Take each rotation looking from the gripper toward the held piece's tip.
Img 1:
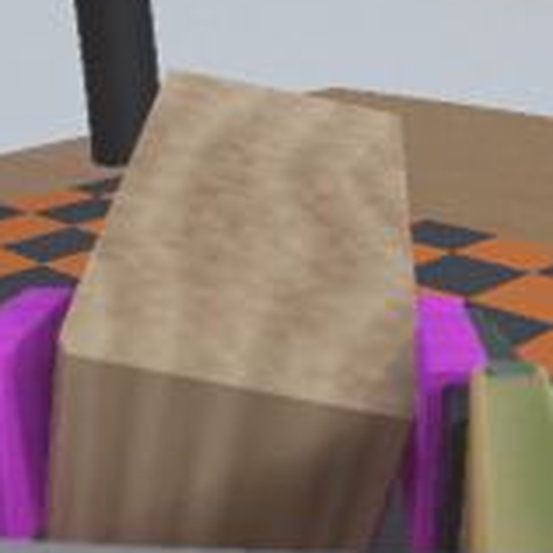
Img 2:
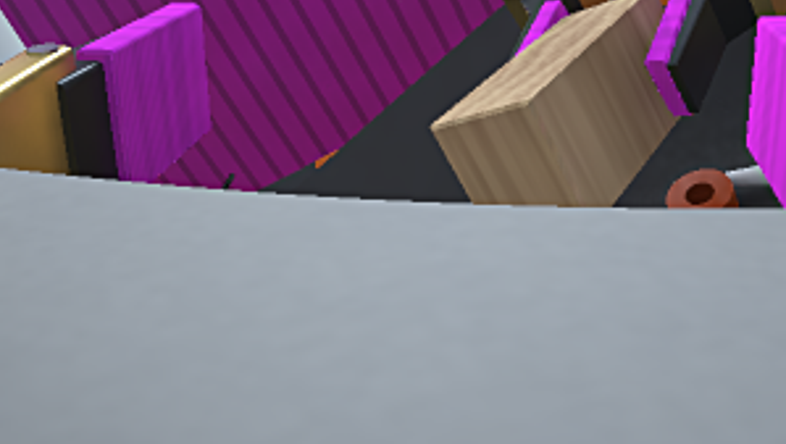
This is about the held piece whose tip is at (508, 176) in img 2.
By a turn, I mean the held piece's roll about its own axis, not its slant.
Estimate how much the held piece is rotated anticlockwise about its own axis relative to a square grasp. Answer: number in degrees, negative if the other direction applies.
-12
